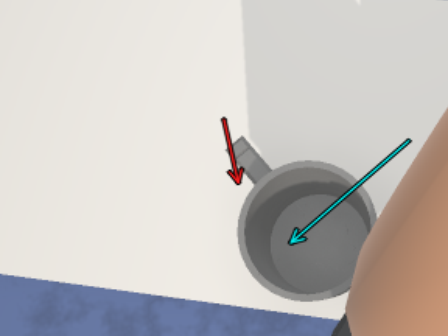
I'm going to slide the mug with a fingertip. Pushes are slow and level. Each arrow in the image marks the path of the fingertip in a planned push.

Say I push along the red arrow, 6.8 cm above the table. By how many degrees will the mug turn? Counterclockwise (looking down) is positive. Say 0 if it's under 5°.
15

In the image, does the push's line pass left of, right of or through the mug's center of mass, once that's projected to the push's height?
Left of it

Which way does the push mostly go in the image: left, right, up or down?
down

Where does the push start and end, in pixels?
From [223, 119] to [238, 182]
